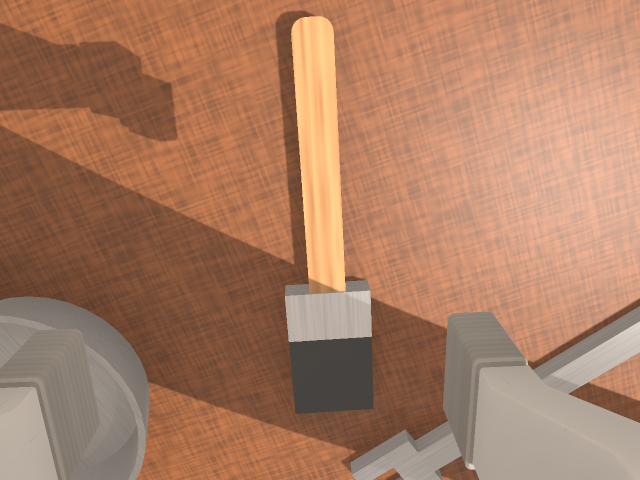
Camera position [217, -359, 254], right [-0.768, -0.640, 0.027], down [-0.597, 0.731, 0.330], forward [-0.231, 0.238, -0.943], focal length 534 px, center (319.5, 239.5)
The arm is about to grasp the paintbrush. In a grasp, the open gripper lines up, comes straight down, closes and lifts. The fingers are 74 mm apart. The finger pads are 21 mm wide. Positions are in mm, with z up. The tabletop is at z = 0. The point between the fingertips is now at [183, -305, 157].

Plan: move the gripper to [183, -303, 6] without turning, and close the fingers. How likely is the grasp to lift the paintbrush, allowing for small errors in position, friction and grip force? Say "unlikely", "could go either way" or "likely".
likely

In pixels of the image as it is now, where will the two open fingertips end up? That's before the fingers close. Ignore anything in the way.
[208, 199] and [363, 193]
